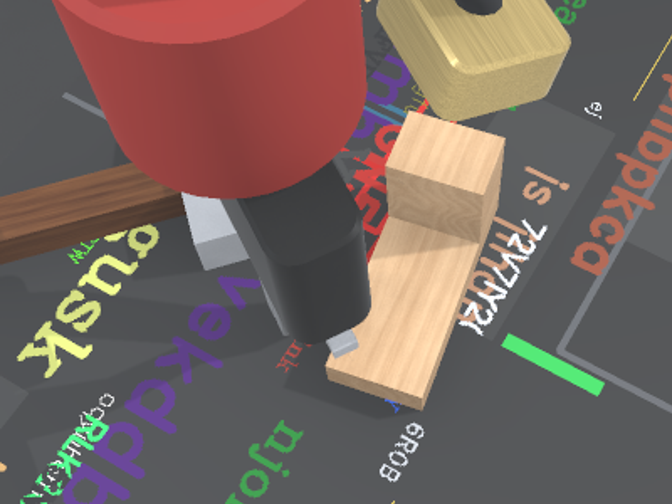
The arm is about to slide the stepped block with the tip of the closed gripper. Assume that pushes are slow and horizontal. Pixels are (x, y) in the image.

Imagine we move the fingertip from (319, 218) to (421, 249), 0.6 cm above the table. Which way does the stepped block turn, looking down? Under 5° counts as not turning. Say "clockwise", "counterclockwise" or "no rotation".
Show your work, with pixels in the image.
In the image, it goes mostly right.
The center of mass is at (428, 238). Projected to the push's height, it's at (428, 252).
The push's line passes through the center of mass.
Pushing right, through the center of mass, slides it with almost no turn.
Answer: no rotation
